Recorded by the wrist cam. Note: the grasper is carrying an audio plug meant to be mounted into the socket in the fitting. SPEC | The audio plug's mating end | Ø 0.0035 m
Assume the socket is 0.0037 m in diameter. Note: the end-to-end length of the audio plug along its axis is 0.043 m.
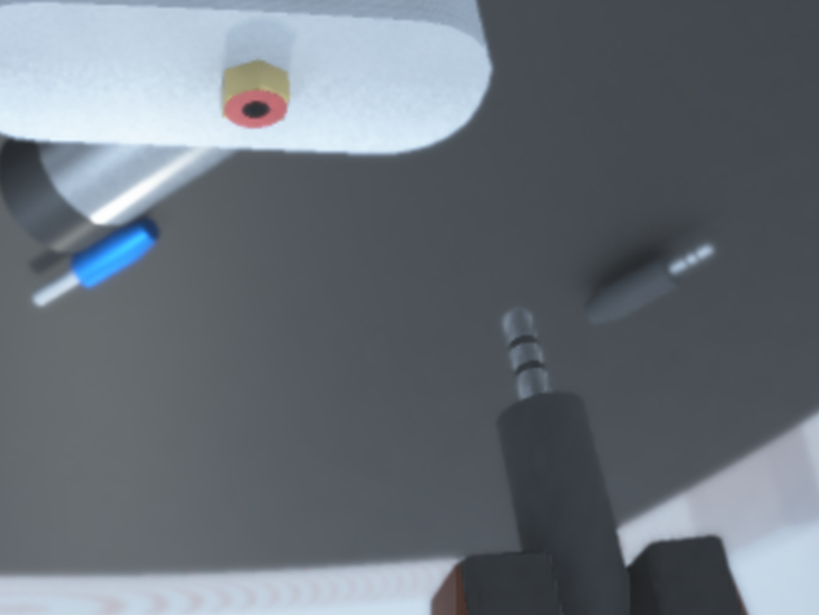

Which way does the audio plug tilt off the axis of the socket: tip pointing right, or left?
Left
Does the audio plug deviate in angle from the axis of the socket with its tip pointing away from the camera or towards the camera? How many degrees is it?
Away, 10°
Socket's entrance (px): [255, 109]
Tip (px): [515, 314]
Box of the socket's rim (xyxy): [241, 100, 270, 118]
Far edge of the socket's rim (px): [258, 117]
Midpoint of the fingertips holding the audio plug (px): [576, 572]
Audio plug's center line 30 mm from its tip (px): [570, 547]
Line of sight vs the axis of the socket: 53°
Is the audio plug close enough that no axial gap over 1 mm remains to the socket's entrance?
No
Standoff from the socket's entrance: 29.8 mm
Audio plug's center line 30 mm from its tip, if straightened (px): [550, 565]
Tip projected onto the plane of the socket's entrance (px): [478, 109]
